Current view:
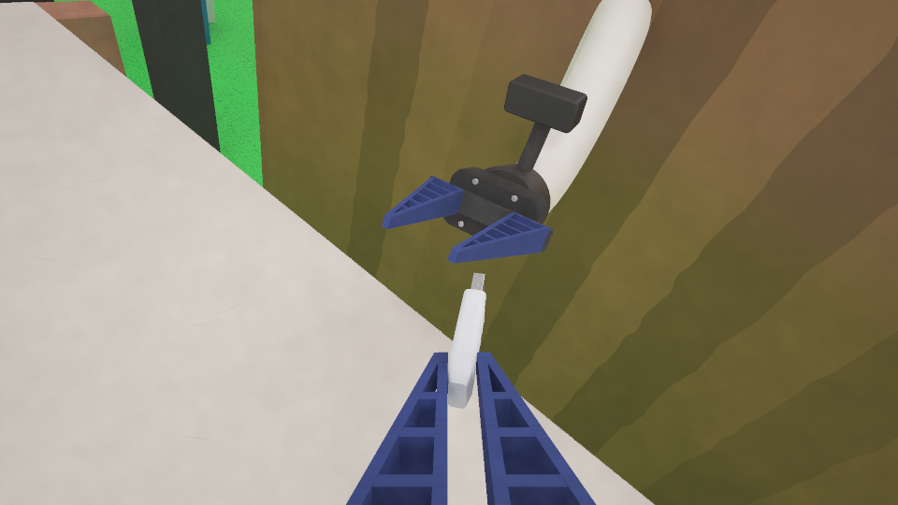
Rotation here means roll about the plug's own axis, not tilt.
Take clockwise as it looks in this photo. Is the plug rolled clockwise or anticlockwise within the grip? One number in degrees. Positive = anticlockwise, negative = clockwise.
0
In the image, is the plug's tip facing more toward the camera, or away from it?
away
